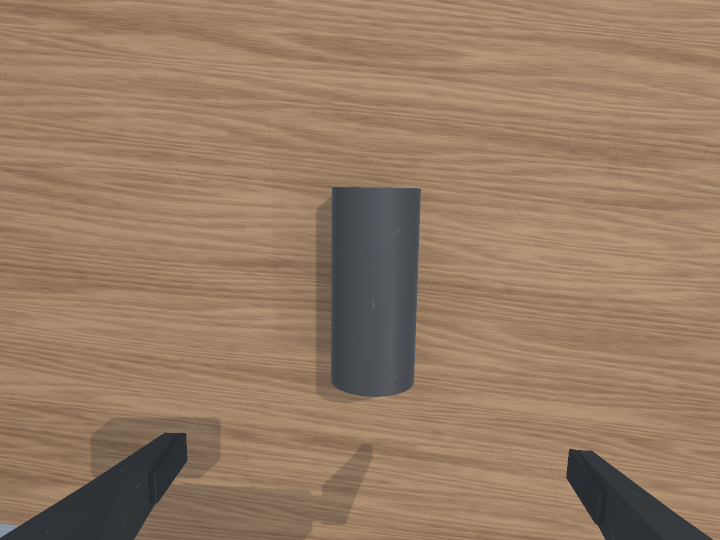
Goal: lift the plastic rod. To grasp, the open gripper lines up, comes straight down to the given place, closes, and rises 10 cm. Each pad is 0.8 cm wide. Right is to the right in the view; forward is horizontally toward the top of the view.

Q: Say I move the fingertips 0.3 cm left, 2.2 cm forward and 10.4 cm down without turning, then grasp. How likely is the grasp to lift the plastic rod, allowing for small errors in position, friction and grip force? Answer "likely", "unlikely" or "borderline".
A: unlikely

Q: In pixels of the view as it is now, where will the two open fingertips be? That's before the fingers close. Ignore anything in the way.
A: (267, 282) and (479, 288)

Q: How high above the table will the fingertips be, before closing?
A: 3.4 cm

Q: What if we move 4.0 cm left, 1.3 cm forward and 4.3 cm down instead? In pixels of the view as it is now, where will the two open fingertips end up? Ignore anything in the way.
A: (118, 341) and (399, 351)

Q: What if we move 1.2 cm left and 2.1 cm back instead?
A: (146, 519) and (512, 537)

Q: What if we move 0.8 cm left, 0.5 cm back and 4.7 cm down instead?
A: (218, 387) and (491, 397)

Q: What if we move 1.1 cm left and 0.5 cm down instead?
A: (155, 437) and (518, 453)

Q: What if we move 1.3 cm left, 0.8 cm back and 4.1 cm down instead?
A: (197, 403) and (479, 415)

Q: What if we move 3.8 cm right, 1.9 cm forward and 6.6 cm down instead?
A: (350, 312) and (607, 320)
